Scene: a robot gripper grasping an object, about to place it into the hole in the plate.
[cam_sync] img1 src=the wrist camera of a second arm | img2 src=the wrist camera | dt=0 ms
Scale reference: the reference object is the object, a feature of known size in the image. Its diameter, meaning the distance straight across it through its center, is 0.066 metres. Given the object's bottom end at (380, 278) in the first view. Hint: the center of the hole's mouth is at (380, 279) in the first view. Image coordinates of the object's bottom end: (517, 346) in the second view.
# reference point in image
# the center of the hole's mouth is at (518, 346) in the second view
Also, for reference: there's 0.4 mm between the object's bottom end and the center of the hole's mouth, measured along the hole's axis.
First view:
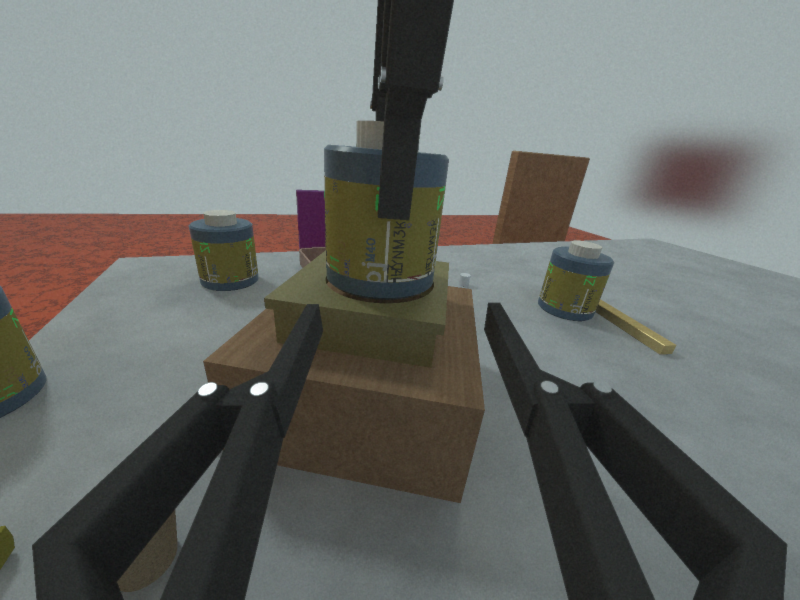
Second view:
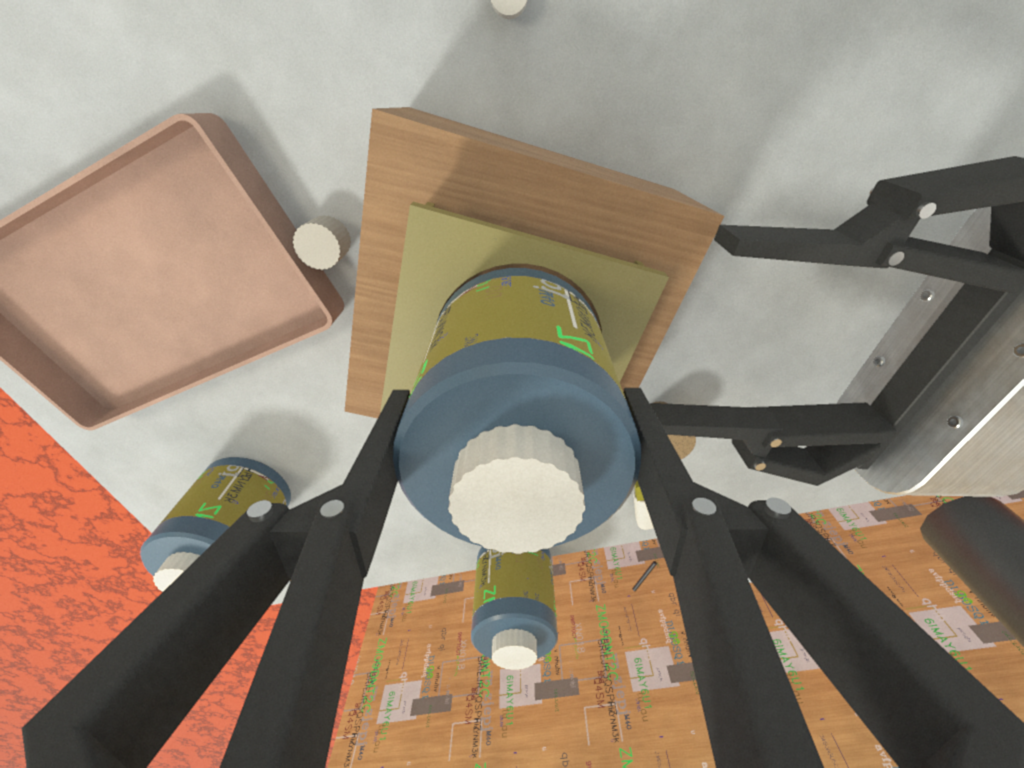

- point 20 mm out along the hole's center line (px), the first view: (382, 248)
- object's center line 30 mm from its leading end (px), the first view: (382, 231)
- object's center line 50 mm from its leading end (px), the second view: (516, 421)
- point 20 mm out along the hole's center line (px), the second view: (518, 371)
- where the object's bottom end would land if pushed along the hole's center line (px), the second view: (517, 346)
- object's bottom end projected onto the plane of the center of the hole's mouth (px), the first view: (380, 278)

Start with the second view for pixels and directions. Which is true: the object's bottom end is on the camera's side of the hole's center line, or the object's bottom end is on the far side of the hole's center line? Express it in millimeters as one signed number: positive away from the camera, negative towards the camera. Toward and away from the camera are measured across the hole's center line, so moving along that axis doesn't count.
0.1
